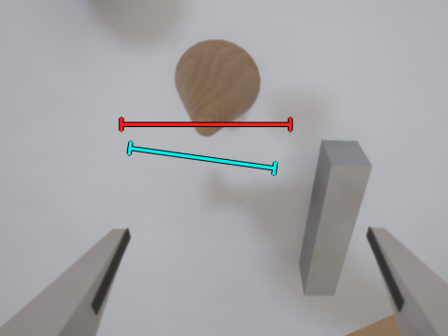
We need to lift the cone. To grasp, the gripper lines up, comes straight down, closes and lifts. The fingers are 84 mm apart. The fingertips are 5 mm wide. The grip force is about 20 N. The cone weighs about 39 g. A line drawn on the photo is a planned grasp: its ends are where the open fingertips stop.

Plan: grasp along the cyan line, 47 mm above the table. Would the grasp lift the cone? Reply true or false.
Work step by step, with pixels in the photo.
Open fingertips: (129, 148) and (274, 168)
Way in: clear.
Between the pads: nothing. They close 16 mm to the side of it.
Answer: false
